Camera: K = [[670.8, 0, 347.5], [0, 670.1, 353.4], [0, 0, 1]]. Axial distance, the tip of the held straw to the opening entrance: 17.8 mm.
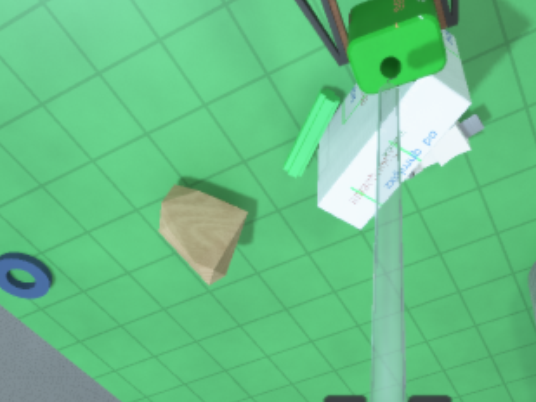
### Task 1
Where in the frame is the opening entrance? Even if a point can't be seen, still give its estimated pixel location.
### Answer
(390, 67)

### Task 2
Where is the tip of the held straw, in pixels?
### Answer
(388, 93)

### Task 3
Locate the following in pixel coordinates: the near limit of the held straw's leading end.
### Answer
(388, 82)

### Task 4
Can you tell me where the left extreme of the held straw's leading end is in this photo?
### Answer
(378, 94)

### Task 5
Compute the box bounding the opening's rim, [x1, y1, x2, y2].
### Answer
[379, 56, 401, 78]

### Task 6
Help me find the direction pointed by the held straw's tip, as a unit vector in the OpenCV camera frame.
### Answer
[0.04, -0.71, 0.70]

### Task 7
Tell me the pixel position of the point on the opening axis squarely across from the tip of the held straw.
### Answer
(392, 90)

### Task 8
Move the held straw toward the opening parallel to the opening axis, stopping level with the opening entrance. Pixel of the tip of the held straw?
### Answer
(387, 70)

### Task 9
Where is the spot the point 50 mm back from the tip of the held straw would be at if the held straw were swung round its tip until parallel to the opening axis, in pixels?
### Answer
(394, 174)

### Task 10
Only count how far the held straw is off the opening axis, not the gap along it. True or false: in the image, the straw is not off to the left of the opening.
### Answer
False

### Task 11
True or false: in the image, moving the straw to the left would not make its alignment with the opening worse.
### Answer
False

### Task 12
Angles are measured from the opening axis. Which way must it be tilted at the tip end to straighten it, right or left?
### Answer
left

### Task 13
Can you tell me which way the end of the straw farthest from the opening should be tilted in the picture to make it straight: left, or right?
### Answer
Right
